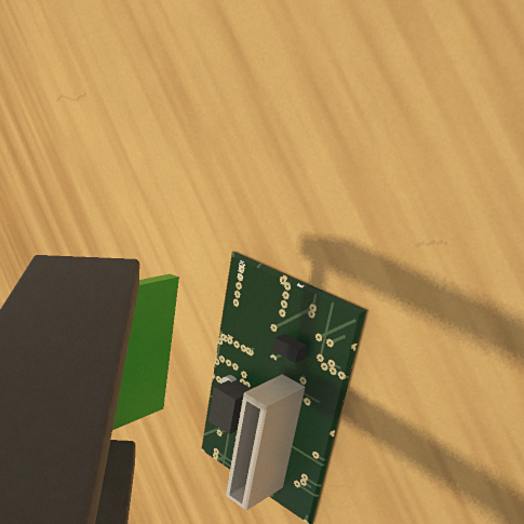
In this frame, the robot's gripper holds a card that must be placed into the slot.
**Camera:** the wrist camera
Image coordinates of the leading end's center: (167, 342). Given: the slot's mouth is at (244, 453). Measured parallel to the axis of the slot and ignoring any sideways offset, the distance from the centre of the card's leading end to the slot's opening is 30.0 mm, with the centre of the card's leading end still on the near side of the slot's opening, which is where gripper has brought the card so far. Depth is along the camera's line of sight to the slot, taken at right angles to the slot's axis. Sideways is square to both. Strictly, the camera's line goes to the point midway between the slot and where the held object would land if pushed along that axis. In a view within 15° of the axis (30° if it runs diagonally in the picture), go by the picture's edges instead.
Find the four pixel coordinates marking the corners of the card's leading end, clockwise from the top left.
(170, 273), (180, 276), (164, 408), (155, 404)

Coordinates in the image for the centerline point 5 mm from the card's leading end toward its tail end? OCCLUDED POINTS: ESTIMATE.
(148, 348)

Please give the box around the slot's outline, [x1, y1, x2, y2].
[229, 400, 260, 504]

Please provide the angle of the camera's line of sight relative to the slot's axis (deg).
48 deg

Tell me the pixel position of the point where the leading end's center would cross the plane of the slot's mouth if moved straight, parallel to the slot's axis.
(275, 302)

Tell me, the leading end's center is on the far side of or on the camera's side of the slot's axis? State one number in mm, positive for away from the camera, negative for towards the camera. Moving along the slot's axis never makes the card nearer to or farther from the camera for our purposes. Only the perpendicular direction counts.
-27.6

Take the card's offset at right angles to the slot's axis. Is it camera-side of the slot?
Yes.

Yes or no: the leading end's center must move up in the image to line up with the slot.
no

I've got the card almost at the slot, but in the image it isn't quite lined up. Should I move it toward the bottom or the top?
bottom

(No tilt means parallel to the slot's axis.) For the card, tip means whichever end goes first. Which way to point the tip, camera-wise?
Toward the camera.

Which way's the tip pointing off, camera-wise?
Away from the camera.

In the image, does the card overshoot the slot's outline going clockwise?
No.

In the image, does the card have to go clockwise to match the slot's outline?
Yes.

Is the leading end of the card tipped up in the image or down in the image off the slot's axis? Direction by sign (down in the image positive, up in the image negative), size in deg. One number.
1

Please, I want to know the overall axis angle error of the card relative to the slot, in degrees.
9 deg
